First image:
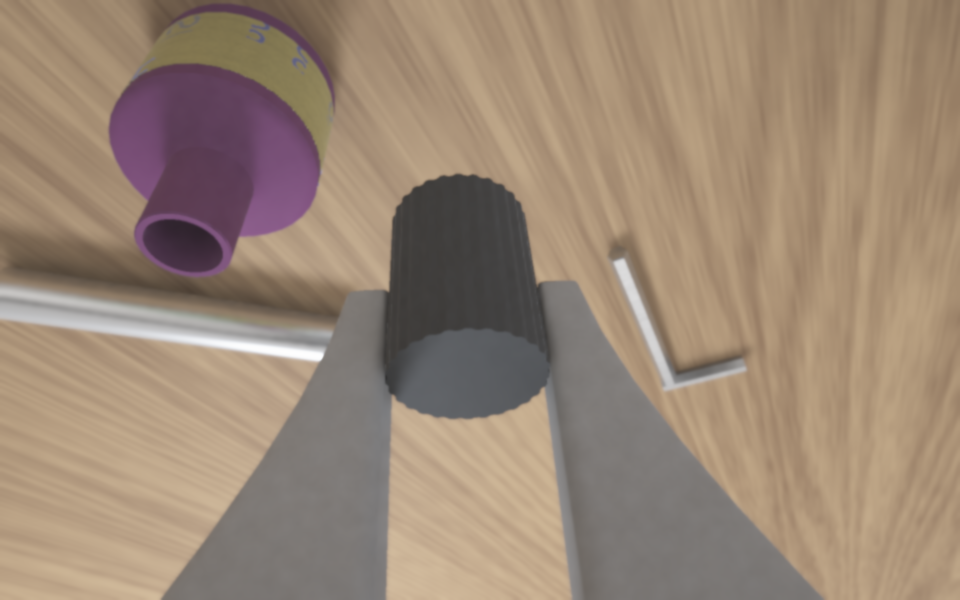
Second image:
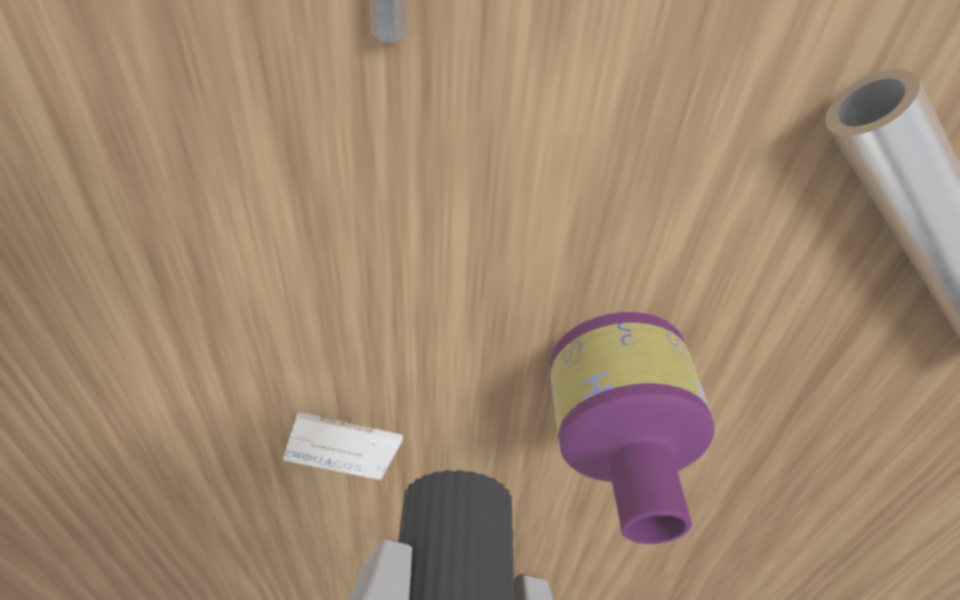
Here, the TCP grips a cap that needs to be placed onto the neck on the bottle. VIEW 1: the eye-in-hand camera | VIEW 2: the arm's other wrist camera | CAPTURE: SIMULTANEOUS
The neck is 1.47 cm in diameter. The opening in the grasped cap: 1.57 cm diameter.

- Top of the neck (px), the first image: [183, 247]
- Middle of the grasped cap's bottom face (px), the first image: [459, 227]
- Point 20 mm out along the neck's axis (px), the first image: [141, 348]
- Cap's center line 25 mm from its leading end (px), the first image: [467, 363]
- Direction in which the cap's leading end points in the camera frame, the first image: [-0.06, -0.76, 0.64]
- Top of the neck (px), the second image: [656, 529]
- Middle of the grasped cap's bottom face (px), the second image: [457, 499]
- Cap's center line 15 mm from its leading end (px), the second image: [453, 581]
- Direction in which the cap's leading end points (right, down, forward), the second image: [0.02, -0.67, 0.75]
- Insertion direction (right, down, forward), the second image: [0.00, -0.68, 0.73]
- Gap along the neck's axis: 2.4 mm
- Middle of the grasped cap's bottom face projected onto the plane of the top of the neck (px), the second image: [458, 488]
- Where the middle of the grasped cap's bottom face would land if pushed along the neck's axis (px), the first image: [459, 216]

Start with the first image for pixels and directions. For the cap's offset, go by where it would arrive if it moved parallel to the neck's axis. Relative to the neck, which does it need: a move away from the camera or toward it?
away

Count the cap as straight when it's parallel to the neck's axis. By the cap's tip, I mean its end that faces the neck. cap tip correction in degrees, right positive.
2

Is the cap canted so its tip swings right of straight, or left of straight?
Left

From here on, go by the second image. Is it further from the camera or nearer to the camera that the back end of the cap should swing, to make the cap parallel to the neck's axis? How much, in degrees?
Further, 1°
